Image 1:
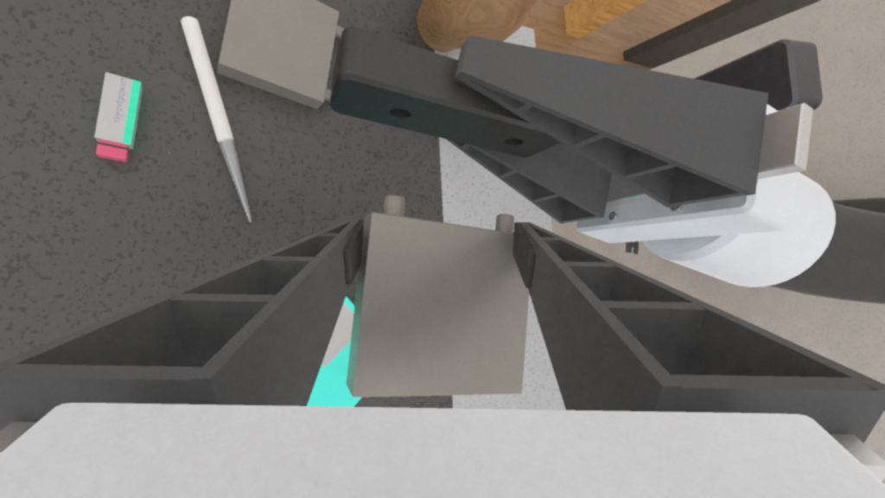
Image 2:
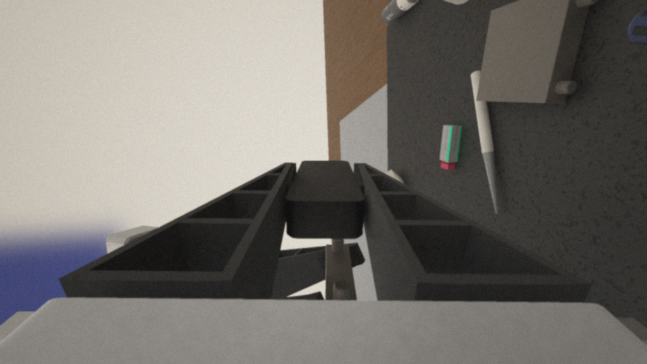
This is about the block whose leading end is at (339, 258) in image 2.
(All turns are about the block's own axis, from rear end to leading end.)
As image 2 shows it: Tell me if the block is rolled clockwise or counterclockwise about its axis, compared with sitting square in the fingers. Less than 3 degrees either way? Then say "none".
counterclockwise

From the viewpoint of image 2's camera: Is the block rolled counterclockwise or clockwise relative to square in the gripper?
counterclockwise
